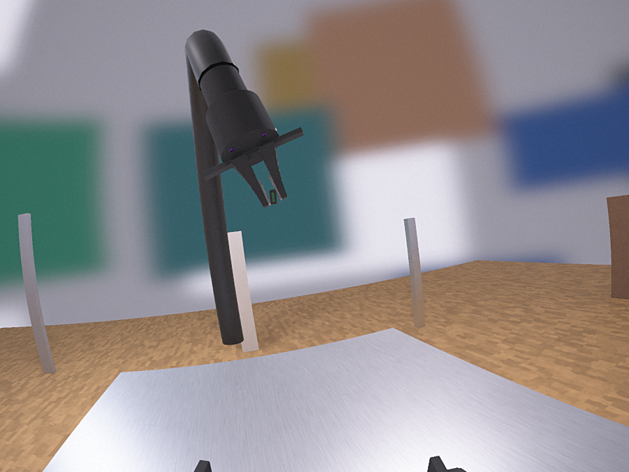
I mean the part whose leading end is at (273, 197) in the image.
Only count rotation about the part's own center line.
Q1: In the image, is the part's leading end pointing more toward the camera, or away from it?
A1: Toward

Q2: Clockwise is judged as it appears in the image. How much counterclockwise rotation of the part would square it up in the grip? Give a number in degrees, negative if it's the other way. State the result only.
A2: 18.2
